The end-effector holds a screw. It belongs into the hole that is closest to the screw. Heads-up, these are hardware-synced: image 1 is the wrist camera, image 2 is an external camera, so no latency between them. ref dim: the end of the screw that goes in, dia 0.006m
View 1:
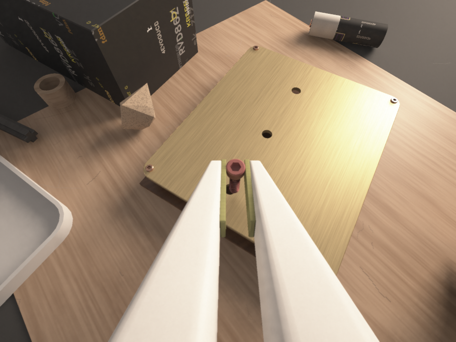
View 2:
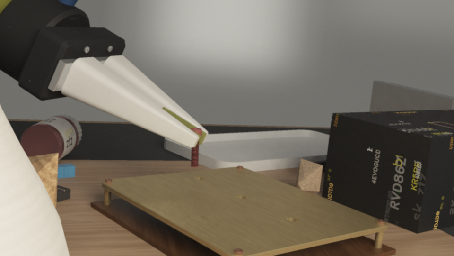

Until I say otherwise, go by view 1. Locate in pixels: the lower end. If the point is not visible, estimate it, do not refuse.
(234,188)

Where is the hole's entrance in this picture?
(230,189)

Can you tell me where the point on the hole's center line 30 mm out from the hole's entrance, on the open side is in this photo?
(230,165)

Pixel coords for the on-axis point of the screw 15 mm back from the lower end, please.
(234,178)

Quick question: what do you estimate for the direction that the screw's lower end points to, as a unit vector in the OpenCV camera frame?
[0.00, 0.43, 0.90]

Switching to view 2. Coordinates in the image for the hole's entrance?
(199,178)

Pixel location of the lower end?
(194,166)

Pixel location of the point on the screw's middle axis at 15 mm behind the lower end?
(195,146)

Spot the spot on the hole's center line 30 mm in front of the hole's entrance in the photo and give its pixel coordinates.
(202,139)

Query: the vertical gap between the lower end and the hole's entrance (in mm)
9.1

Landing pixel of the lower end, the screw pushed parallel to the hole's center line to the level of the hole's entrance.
(193,178)

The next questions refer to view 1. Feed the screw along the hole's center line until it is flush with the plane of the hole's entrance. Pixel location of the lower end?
(233,194)

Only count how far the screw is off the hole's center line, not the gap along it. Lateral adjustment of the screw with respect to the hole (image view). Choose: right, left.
Left

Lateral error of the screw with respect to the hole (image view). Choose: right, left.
Right

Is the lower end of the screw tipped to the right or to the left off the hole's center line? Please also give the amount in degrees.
0°

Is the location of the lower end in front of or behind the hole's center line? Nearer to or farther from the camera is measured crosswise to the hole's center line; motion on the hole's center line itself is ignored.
in front

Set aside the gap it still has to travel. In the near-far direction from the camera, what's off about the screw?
It's too near the camera.

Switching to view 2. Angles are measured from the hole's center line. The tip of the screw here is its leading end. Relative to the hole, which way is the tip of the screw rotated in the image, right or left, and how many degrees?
Right, 3 degrees
